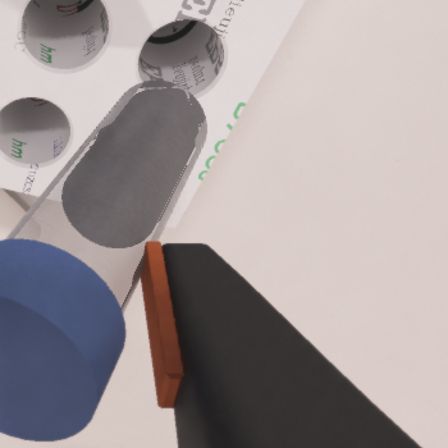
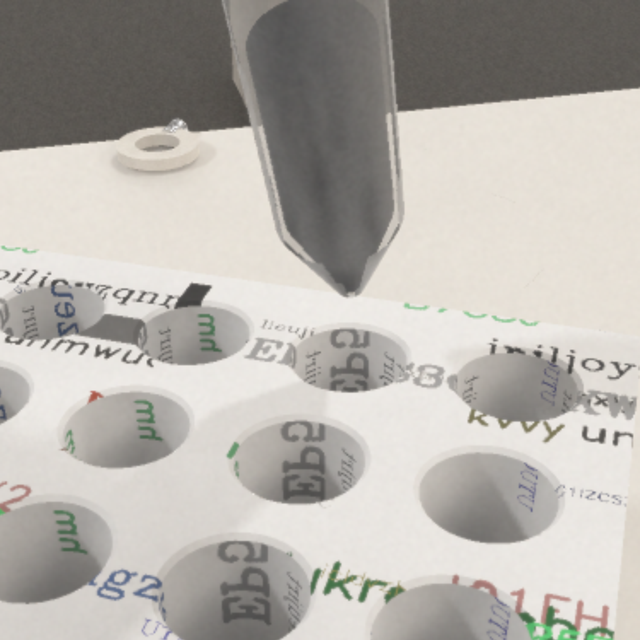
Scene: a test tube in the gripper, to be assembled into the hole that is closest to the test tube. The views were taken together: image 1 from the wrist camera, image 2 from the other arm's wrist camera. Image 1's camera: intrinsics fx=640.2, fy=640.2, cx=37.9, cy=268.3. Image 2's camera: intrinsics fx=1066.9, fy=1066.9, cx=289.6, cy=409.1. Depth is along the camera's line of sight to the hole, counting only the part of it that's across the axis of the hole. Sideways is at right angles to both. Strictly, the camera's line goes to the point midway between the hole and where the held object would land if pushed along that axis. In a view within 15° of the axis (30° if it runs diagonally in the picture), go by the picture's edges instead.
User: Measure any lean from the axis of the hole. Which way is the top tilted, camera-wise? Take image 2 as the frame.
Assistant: Toward the camera.
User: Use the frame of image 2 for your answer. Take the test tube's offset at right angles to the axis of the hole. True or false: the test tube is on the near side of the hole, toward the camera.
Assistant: True
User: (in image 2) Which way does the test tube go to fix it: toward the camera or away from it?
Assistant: Away from the camera, 2.8 mm.
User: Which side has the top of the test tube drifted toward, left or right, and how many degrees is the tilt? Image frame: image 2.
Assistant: Left, 6.1°
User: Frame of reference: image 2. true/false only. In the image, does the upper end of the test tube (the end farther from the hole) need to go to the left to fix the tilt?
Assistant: false
